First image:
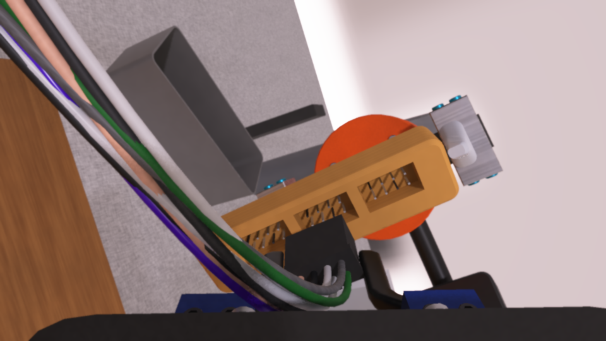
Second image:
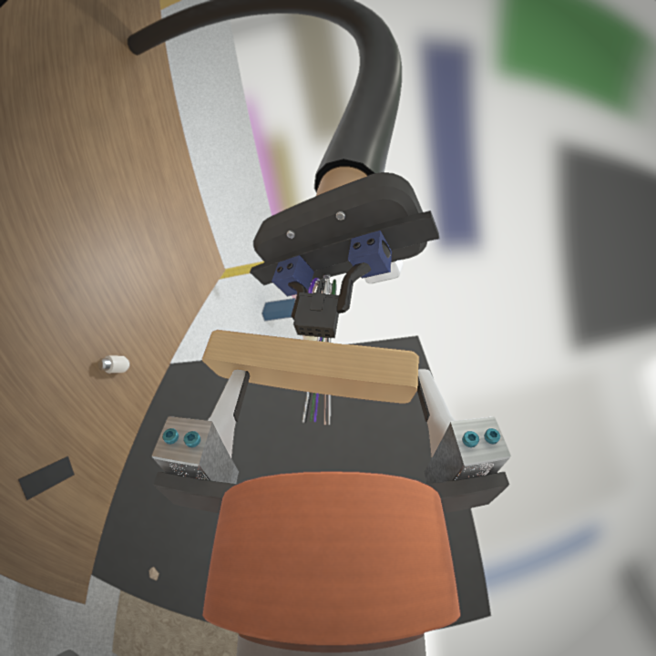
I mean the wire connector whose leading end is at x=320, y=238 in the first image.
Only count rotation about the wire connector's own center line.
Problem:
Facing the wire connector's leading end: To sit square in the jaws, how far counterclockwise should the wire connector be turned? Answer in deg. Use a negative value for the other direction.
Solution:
25
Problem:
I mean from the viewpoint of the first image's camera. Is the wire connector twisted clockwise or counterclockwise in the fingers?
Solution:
Counterclockwise
